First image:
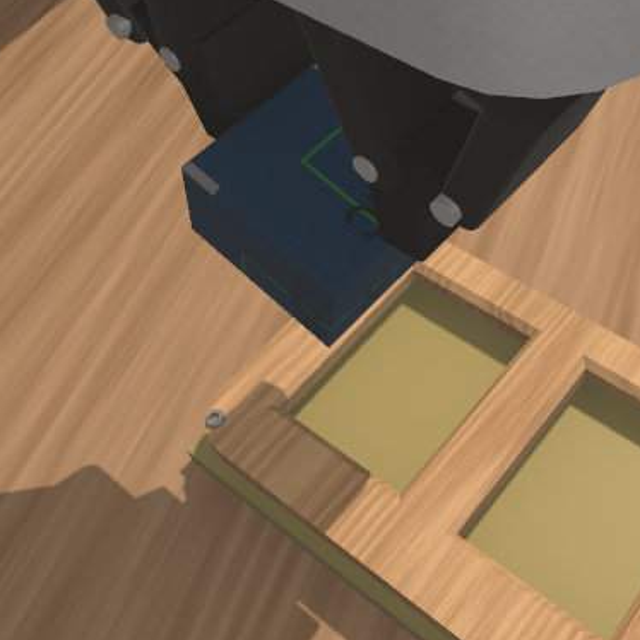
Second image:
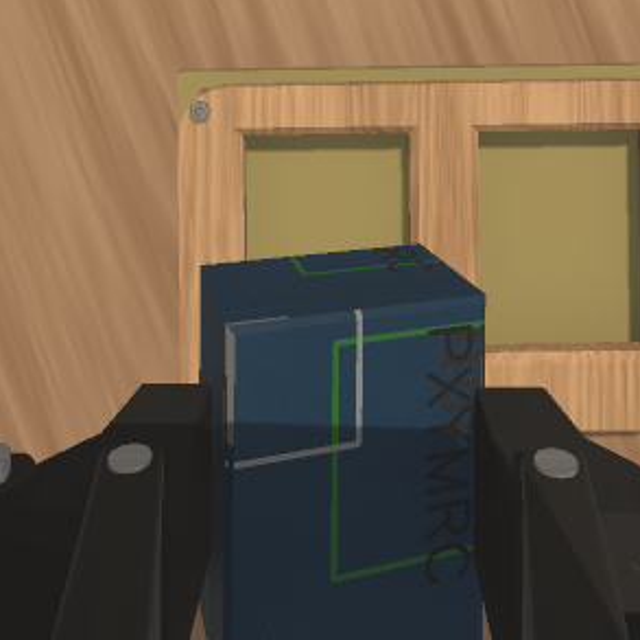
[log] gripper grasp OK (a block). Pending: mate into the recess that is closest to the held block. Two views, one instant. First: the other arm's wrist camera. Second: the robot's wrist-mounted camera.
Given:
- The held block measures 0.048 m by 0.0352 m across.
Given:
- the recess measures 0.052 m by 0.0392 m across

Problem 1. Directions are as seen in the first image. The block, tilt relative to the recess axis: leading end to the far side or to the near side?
far side
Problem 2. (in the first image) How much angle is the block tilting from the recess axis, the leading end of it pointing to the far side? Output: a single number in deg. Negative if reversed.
14.9
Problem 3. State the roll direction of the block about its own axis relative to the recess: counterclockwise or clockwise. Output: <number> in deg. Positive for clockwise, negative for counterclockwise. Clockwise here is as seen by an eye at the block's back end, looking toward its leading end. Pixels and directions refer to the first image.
1.4
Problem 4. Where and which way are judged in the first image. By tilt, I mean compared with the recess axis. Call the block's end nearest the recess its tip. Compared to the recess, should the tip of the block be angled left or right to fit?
Right.
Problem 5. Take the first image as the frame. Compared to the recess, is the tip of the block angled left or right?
Left.
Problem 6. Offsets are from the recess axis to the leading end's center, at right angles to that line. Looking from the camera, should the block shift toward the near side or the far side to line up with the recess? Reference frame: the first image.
Far side
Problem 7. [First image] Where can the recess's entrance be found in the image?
(406, 367)
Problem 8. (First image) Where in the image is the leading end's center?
(347, 209)
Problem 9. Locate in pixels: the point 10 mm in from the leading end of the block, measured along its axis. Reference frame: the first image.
(350, 184)
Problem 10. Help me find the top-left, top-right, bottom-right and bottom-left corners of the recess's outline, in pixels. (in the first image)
(412, 264), (530, 332), (399, 490), (278, 403)
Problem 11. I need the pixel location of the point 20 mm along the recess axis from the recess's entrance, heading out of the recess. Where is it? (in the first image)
(394, 322)
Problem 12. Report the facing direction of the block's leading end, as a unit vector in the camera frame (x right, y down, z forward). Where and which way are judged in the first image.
[-0.16, 0.47, 0.87]
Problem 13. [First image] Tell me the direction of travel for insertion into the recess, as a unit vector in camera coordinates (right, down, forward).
[0.09, 0.64, 0.76]
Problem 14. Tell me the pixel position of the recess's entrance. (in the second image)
(327, 247)
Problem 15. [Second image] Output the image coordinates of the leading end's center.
(311, 406)
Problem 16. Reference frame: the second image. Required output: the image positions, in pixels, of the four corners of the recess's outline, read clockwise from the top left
(241, 136), (409, 134), (412, 357), (245, 359)
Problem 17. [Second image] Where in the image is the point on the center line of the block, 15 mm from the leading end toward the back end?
(341, 461)
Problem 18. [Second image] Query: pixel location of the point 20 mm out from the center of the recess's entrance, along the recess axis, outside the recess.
(324, 278)
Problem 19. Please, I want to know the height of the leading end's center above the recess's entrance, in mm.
63.5
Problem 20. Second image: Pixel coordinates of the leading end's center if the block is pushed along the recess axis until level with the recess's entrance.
(323, 264)
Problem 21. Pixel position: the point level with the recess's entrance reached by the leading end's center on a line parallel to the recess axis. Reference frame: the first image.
(393, 377)
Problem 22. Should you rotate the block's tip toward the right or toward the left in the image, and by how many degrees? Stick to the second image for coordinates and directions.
Toward the right, 18.2°
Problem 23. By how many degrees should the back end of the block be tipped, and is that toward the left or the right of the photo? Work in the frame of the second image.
18.2°, toward the left.
